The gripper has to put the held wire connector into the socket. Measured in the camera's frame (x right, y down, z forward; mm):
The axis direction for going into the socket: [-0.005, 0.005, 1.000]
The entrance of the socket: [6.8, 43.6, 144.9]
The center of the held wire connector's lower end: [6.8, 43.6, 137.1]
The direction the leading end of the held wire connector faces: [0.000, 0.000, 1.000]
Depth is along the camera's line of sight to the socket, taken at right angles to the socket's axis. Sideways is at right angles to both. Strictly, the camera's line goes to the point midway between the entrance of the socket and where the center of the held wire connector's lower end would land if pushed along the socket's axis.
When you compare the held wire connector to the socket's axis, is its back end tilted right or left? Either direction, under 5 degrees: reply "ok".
ok
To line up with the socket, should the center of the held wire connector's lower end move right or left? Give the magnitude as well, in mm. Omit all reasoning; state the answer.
0.0 mm
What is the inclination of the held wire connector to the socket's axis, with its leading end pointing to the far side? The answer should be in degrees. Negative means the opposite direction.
0
